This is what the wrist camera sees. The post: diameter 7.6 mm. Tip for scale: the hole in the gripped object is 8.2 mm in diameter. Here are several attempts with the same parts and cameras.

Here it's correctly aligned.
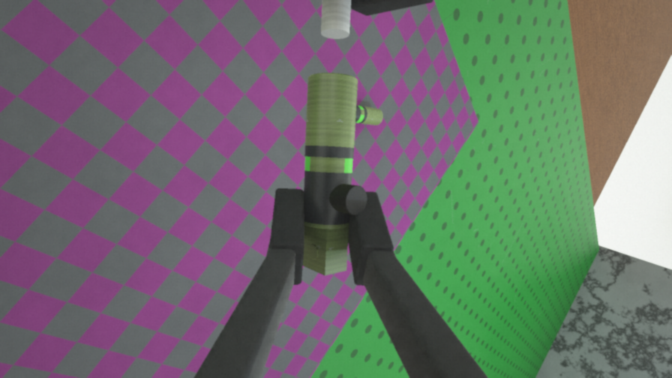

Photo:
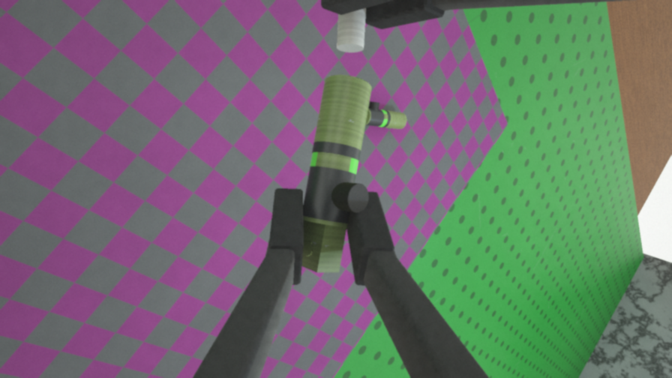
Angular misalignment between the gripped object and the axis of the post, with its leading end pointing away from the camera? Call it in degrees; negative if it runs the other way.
8
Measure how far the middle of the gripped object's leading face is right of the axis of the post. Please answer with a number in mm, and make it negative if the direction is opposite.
0.0
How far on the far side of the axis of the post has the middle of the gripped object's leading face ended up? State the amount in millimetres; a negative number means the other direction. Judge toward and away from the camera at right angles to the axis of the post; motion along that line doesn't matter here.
0.0
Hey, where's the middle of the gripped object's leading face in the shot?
[348, 83]
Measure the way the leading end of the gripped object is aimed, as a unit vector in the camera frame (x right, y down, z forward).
[0.17, -0.98, 0.05]

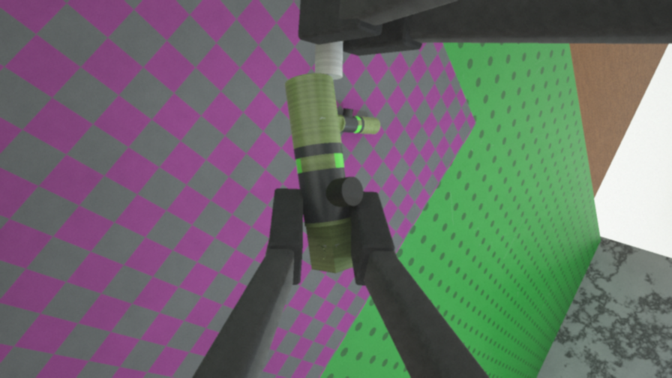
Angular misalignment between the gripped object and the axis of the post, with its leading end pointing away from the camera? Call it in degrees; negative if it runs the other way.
5
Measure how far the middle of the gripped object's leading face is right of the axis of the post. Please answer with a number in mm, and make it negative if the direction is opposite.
-5.5
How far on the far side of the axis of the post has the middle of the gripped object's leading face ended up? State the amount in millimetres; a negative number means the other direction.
0.0
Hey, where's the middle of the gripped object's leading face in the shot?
[308, 81]
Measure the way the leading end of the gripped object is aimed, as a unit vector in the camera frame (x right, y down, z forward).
[-0.13, -0.99, -0.01]

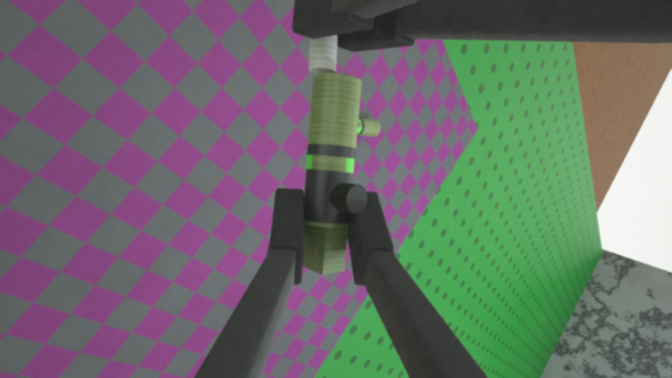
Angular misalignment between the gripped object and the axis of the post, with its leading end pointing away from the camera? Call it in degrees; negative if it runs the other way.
3
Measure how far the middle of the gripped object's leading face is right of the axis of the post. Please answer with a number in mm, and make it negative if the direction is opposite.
4.3
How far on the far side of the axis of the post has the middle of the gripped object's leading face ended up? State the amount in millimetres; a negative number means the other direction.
-1.9
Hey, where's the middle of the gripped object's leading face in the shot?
[337, 80]
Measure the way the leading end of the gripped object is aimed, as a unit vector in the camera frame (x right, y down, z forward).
[0.09, -1.00, -0.04]
